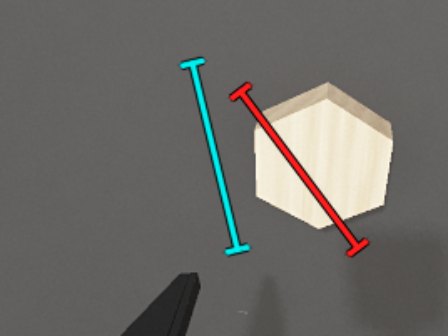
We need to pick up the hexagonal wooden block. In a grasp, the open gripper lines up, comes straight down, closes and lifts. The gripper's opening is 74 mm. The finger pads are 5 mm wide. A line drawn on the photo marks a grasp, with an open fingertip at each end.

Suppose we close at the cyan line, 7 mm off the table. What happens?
The fingers miss it, and close on air.
